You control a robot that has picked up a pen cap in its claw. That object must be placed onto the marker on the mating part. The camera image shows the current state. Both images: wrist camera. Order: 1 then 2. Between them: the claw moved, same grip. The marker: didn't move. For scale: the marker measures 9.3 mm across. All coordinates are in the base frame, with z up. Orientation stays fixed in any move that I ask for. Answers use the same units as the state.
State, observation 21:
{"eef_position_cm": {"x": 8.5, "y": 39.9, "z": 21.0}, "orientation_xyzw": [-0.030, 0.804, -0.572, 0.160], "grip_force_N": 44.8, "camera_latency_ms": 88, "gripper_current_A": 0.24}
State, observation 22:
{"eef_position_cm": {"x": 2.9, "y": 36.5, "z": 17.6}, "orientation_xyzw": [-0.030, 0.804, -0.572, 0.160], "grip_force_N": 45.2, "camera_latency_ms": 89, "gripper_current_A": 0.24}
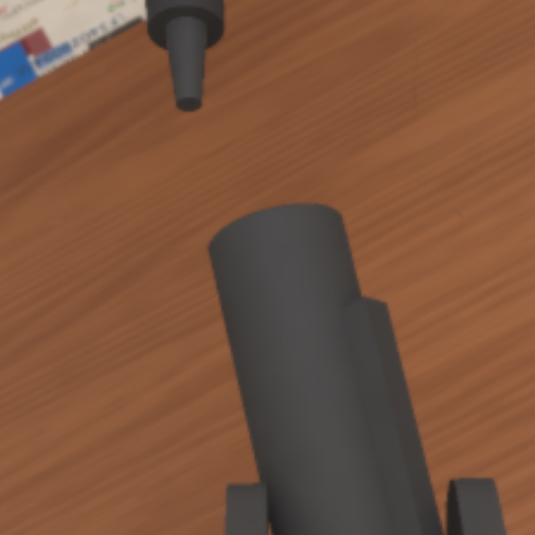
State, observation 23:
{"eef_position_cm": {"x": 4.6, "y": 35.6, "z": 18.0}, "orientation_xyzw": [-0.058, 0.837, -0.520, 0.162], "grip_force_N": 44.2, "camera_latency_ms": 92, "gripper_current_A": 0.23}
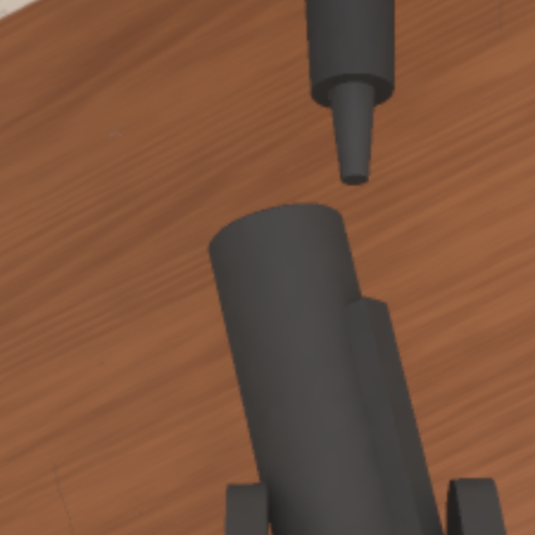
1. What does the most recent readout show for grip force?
44.2 N

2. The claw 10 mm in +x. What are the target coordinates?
{"x": 5.6, "y": 35.6, "z": 18.0}
